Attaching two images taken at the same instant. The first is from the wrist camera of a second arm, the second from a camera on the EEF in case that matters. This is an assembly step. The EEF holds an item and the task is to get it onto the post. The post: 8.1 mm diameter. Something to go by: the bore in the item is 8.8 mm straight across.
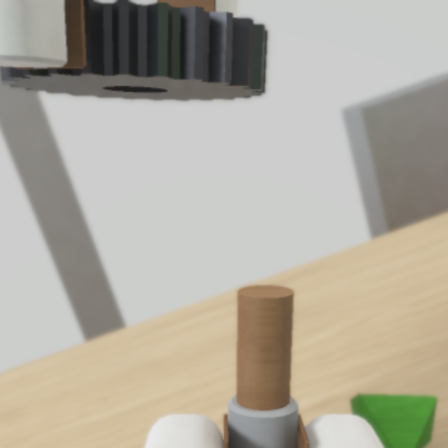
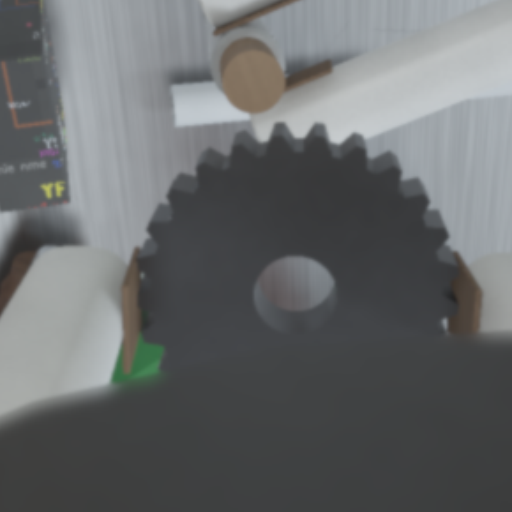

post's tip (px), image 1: (265,291)
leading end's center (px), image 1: (135,89)
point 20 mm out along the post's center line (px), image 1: (268,141)
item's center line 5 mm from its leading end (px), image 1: (135,47)
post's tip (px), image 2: (253,82)
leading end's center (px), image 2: (296,274)
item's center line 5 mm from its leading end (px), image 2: (295,288)
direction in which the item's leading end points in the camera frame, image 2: [0.05, -0.33, 0.94]
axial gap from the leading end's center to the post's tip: 26.2 mm
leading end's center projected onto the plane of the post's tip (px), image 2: (279,215)
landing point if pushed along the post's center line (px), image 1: (143,285)

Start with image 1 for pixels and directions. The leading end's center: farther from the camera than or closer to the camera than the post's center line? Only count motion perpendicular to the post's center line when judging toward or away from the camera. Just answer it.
farther

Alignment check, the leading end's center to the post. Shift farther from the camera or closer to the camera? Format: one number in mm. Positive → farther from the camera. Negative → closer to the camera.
-4.1

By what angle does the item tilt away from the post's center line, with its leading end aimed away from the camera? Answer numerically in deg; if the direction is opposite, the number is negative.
-5

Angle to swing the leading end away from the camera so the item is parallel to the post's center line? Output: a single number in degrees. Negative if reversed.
5

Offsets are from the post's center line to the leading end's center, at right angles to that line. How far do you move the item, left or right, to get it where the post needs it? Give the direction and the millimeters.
17.6 mm right
